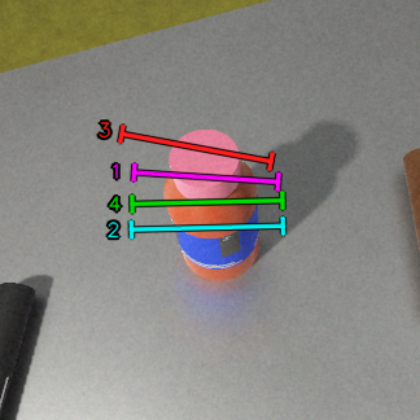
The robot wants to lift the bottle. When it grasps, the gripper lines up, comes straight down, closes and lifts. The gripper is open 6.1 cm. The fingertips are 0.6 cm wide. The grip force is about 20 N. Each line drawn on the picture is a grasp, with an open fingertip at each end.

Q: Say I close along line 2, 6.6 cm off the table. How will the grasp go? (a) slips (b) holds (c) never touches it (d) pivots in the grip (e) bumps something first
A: c
